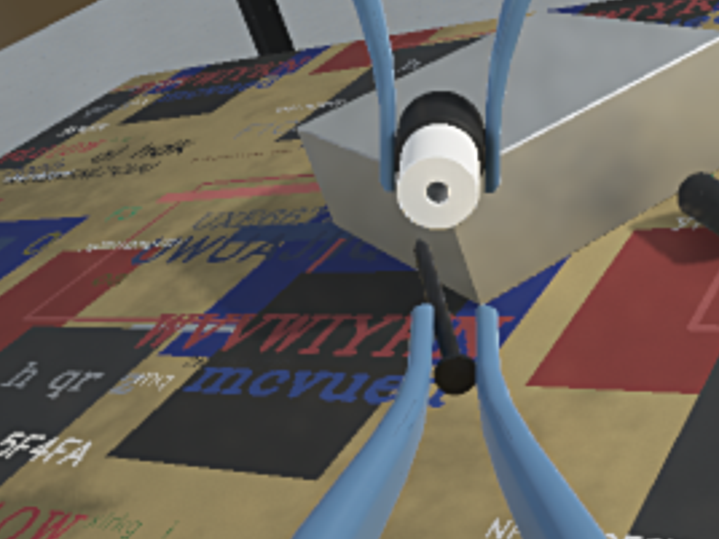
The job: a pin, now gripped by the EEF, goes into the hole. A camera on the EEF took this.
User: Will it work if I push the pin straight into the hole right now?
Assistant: Not yet. Tilt the pin's rear end 9° left, pivoting on its tip. Move the pin 3 mm right and 2 mm to the near side. Then push it straight in.
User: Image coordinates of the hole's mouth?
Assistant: [437, 193]
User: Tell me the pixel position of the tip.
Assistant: [418, 238]
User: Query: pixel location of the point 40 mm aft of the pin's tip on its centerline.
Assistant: [451, 358]
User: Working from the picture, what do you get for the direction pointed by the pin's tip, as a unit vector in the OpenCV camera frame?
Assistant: [-0.14, -0.44, 0.89]
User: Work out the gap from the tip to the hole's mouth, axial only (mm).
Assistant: 17 mm
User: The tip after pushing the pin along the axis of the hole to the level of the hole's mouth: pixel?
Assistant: [422, 200]
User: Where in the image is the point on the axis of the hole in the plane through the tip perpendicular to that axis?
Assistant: [435, 231]
